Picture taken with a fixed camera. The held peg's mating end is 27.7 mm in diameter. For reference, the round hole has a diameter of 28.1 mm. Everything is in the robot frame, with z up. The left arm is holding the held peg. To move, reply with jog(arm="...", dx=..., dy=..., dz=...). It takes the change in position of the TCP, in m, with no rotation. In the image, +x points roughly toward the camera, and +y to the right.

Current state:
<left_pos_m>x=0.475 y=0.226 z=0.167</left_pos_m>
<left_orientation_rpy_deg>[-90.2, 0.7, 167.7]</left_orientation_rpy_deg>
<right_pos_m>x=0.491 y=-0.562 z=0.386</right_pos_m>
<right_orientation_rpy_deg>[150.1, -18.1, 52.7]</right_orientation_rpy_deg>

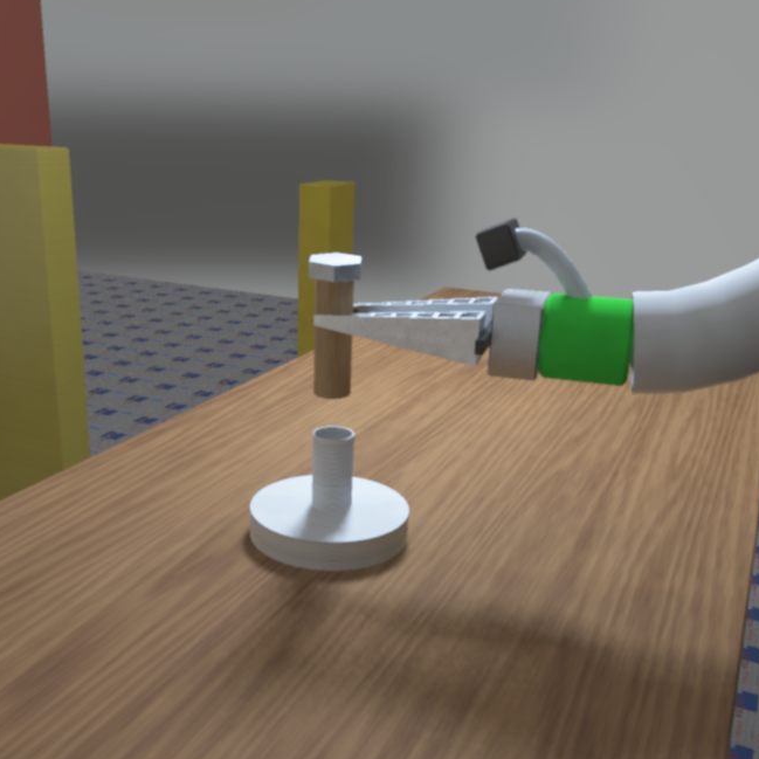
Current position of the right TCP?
x=0.491 y=-0.562 z=0.386
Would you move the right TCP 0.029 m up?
jog(arm="right", dx=0.000, dy=0.000, dz=0.029)
